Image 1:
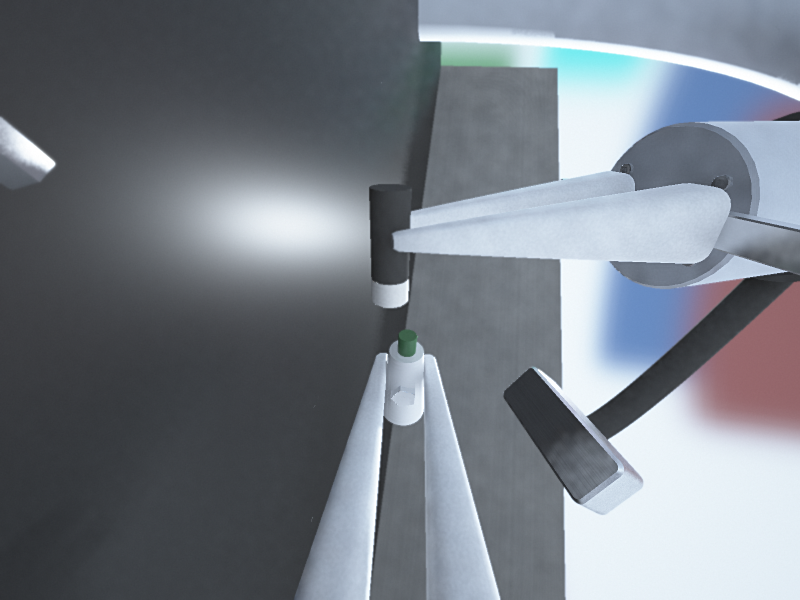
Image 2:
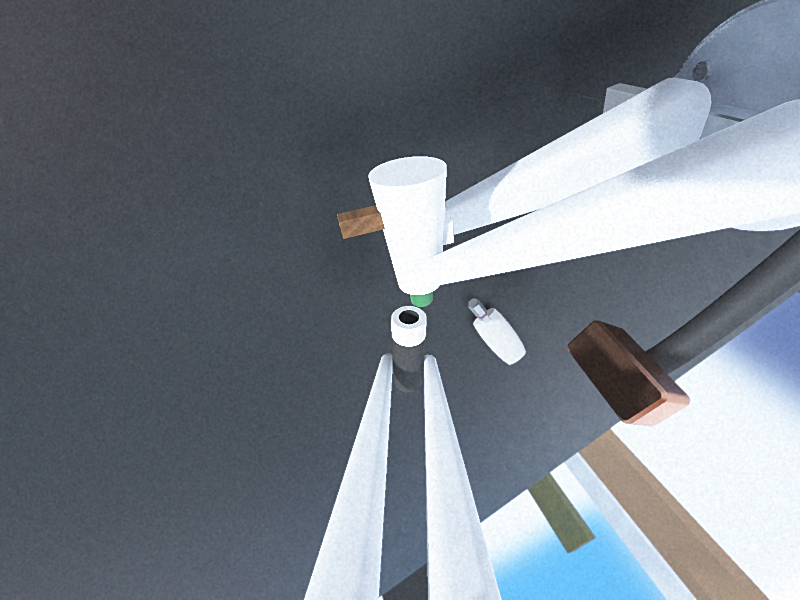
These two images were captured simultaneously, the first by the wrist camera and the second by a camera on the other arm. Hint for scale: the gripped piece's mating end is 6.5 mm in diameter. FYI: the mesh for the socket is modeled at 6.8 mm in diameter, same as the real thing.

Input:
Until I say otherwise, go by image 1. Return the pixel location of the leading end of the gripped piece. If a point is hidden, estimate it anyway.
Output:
(407, 335)
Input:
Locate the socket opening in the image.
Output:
(389, 299)
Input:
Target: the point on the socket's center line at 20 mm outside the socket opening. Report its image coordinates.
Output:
(389, 349)
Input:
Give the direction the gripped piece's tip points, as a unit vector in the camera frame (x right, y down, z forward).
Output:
[0.04, -0.82, -0.57]
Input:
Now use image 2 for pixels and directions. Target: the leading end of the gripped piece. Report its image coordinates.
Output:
(421, 299)
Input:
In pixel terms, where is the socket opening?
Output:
(408, 316)
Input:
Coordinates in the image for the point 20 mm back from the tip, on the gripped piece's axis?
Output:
(415, 241)
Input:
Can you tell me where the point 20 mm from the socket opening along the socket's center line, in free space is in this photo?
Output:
(409, 267)
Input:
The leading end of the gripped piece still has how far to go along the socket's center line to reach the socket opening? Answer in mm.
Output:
12.3 mm
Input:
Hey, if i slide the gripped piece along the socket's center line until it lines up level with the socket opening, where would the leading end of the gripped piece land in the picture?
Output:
(420, 328)
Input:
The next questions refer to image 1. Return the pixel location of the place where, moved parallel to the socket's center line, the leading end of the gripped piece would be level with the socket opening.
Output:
(408, 303)
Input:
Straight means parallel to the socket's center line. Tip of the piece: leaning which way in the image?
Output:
Right
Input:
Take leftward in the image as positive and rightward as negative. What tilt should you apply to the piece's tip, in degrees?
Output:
1.5°
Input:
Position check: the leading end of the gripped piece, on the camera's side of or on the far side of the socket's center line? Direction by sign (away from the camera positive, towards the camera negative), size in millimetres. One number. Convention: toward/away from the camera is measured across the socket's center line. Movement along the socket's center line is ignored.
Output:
-2.4
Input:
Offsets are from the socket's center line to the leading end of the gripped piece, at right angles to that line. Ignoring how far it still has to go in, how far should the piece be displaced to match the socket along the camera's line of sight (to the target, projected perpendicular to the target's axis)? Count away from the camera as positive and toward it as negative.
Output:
+2.4 mm
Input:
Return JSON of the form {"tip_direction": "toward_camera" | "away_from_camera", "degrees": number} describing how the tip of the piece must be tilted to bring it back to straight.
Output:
{"tip_direction": "away_from_camera", "degrees": 6.7}
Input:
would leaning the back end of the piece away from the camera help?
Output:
no
